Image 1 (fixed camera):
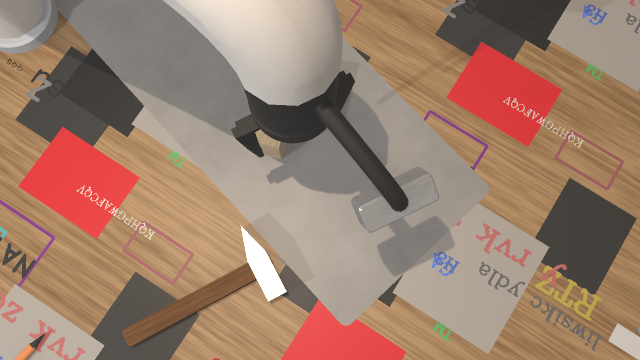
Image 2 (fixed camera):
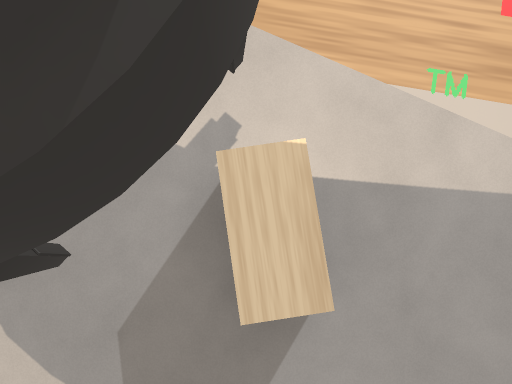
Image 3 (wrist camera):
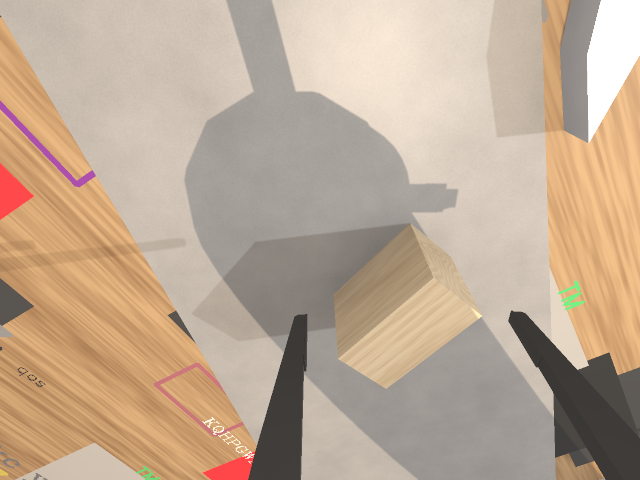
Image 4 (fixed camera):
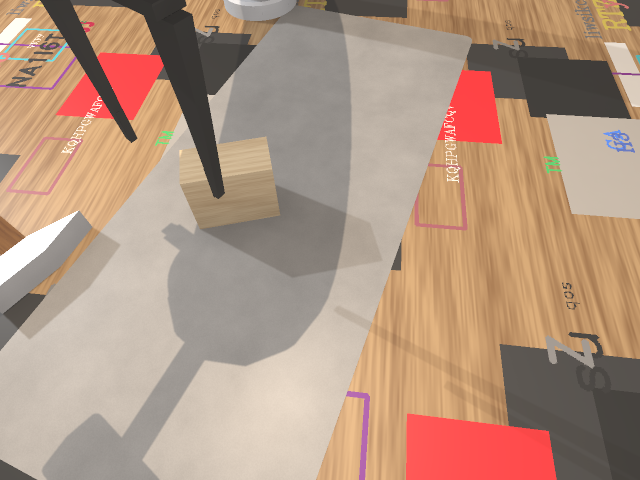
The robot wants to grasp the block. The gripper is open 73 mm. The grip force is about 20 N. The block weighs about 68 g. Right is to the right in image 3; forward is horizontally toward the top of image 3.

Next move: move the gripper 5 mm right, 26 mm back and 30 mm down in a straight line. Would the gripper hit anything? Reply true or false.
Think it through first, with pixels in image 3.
Path of the gripper's tip: (408, 317) to (401, 319)
Height above the table: 88 mm to 58 mm
Nothing is in the way.
Answer: false
